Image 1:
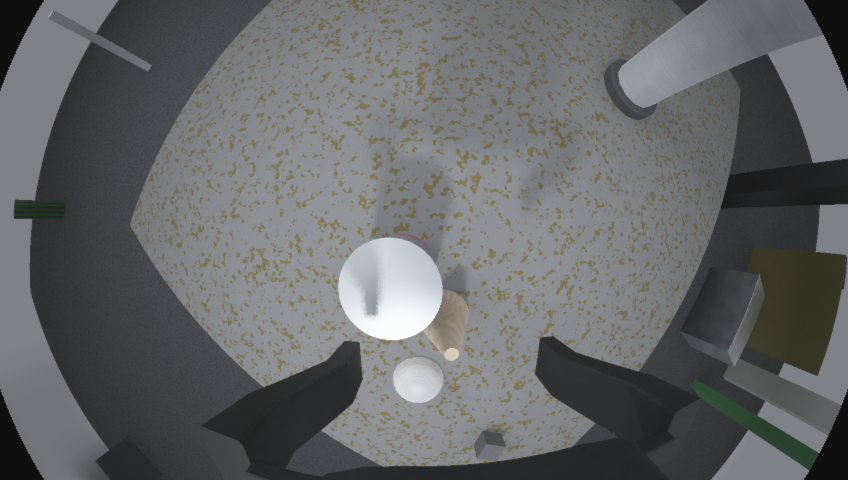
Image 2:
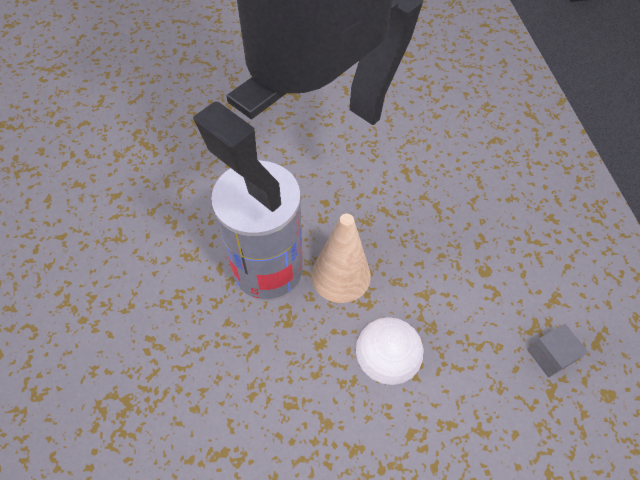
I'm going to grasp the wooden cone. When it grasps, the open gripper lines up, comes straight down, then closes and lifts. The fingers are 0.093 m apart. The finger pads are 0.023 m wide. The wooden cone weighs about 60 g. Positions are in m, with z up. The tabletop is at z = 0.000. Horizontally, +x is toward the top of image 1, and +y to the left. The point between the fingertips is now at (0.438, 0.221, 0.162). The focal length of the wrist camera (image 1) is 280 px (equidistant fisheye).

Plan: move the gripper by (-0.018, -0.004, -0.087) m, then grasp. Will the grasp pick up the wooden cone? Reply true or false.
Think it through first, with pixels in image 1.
Open fingertips: (389, 333) and (500, 331)
Their height above the table: 0.075 m
Way in: clear.
The fingers overlap it by 0.024 m from their tips.
Width at the pads: 0.021 m
Once gripped, the pads press on it about 15° from head-on.
Weight: about 60 g
Center of mass: (444, 324), 0.003 m horizontally from the middle of where it's gripped
The pads can hold that.
Answer: true
